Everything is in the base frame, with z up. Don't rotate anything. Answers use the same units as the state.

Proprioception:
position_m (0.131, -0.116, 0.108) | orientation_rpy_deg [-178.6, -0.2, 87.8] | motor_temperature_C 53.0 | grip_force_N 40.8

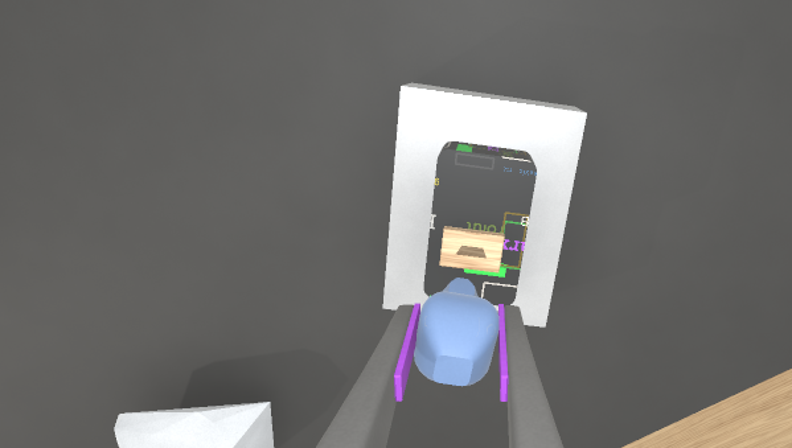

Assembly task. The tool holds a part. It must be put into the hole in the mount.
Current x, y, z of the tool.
(0.131, -0.116, 0.108)
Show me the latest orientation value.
[-178.6, -0.2, 87.8]
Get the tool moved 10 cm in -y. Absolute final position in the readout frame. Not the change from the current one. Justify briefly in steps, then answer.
Now at (0.131, -0.116, 0.108)
Move by (0.000, -0.100, 0.000)
x: 0.131 + 0.000 = 0.131
y: -0.116 - 0.100 = -0.216
z: 0.108 + 0.000 = 0.108
So: (0.131, -0.216, 0.108)
